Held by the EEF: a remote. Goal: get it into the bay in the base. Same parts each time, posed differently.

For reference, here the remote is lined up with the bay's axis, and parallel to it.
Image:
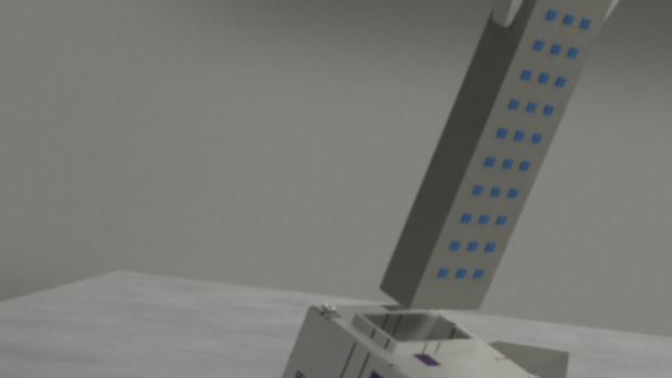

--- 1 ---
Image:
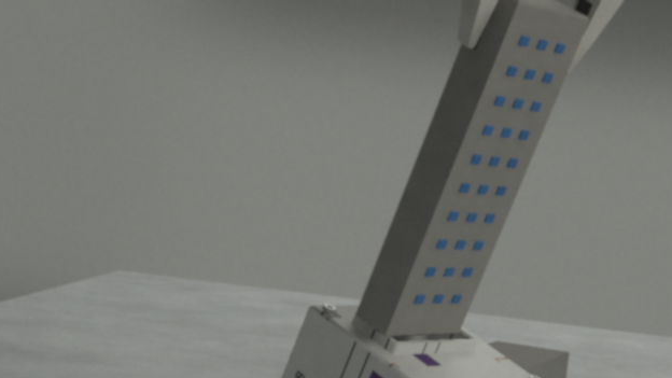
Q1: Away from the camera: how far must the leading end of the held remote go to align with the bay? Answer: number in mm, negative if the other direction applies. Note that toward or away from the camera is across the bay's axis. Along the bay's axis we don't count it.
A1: 5.4
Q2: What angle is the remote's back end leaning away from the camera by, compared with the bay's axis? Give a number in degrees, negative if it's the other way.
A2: 0
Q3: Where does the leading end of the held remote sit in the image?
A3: (407, 325)

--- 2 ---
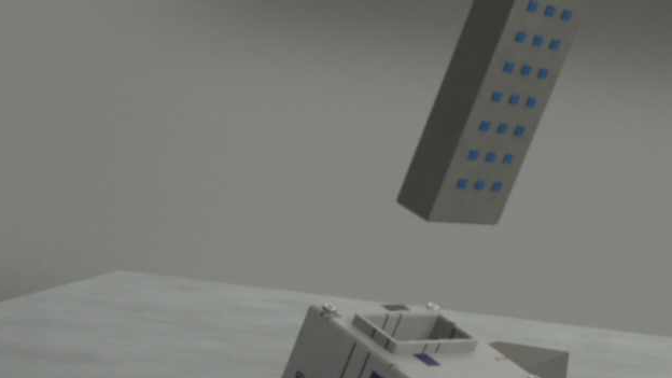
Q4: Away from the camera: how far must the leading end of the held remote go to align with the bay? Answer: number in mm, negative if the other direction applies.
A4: 2.5
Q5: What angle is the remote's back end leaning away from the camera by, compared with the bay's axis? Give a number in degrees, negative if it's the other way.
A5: 1
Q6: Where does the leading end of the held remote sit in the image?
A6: (447, 214)

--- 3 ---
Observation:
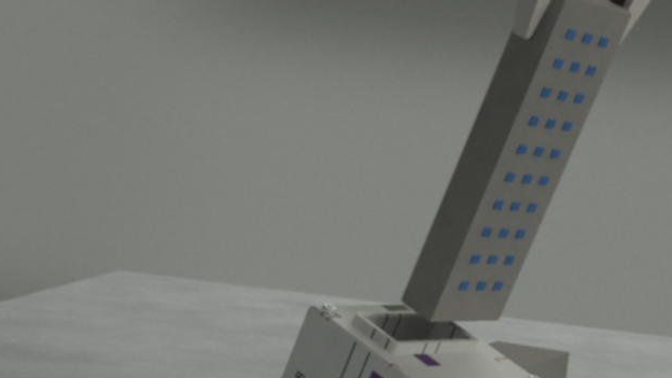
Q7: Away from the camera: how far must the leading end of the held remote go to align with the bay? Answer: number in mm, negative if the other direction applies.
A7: -11.9
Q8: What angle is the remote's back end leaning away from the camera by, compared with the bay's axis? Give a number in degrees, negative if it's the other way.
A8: 0
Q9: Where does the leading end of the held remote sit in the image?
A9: (450, 312)

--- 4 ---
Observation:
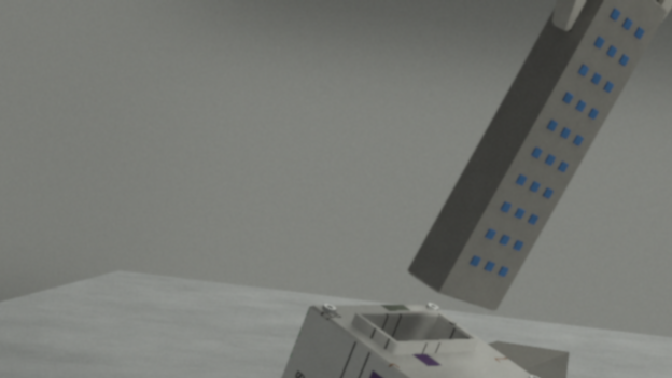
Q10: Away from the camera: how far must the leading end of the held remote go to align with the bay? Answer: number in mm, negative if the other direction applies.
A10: 4.7
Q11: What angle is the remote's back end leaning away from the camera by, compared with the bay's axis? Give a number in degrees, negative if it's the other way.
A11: 10
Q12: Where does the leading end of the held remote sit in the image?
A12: (451, 292)

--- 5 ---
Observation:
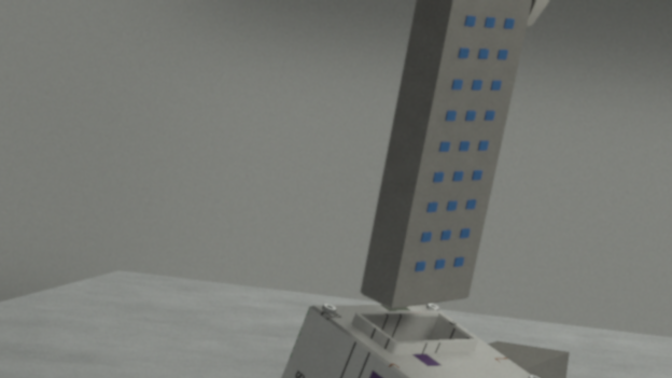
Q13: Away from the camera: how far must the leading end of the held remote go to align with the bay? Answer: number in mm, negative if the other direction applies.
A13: 6.6
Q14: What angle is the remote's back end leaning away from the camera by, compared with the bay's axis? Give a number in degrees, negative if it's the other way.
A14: 0
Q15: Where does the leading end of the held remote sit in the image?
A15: (414, 296)

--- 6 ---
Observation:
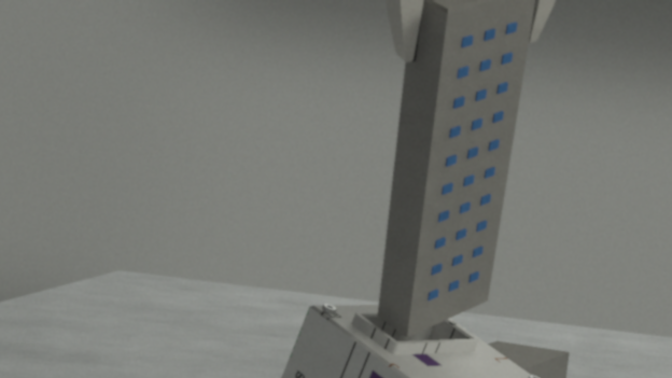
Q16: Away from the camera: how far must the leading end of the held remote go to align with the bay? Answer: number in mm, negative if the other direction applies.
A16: -1.1
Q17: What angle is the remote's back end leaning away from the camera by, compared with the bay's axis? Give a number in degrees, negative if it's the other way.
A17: -17
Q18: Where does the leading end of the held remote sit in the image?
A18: (433, 310)

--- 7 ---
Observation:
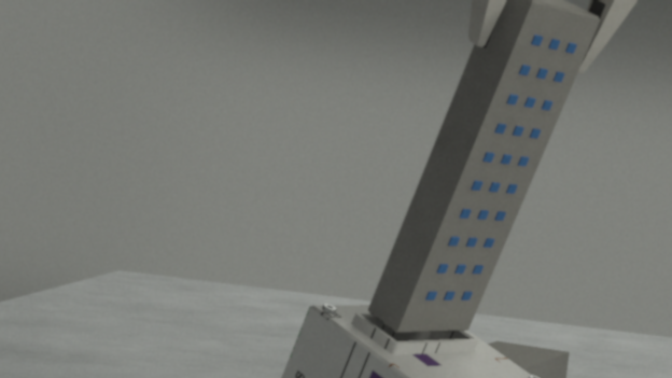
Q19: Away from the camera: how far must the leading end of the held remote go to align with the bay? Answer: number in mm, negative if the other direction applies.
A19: -0.7
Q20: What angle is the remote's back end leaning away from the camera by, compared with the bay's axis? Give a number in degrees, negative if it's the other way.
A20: 0
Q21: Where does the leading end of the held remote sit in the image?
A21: (418, 322)
